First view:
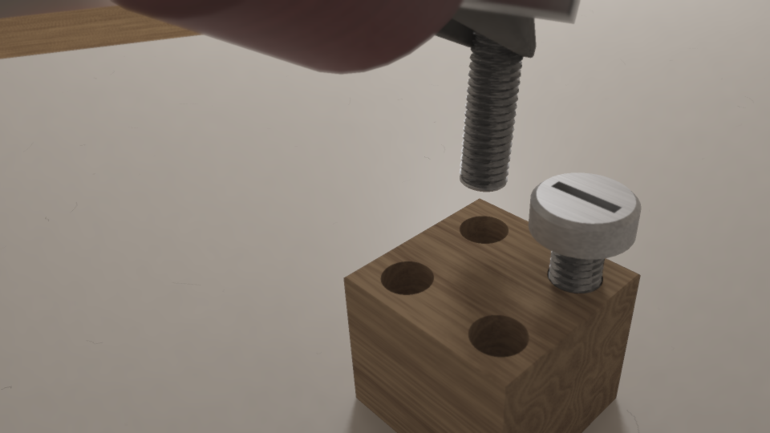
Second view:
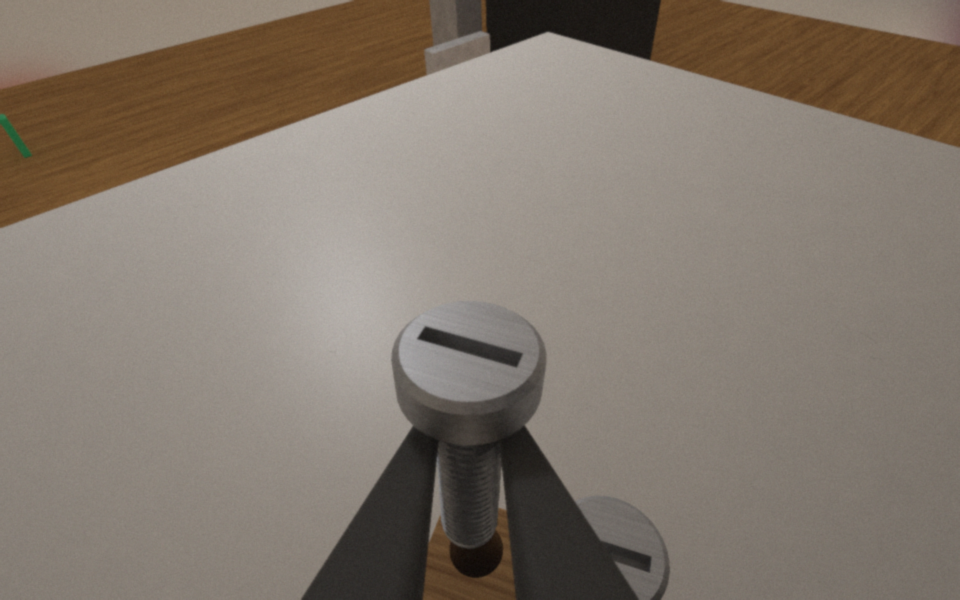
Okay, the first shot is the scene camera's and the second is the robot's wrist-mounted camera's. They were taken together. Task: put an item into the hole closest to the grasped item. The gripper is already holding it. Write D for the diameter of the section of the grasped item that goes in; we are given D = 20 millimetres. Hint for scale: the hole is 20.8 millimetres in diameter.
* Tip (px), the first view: [482, 180]
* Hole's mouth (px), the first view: [483, 229]
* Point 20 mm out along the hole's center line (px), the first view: [485, 189]
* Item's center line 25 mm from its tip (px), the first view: [489, 124]
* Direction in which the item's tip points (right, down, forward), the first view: [-0.02, 0.86, 0.51]
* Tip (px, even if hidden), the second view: [469, 521]
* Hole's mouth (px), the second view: [476, 548]
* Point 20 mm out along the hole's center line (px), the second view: [473, 526]
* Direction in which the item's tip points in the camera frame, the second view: [-0.01, 0.76, 0.65]
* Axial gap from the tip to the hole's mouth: 23 mm
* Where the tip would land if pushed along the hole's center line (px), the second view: [472, 547]
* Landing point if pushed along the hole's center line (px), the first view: [481, 228]

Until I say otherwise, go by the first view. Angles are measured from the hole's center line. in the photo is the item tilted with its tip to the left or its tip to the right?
left

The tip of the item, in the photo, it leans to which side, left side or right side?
left

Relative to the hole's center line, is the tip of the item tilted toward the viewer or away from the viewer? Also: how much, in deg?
2° toward

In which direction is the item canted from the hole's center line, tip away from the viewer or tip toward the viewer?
Toward

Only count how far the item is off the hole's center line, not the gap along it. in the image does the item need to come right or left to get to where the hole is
right

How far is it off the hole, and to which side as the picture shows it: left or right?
1 mm to the left

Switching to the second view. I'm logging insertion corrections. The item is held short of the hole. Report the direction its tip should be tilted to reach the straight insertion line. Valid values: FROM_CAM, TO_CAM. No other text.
FROM_CAM
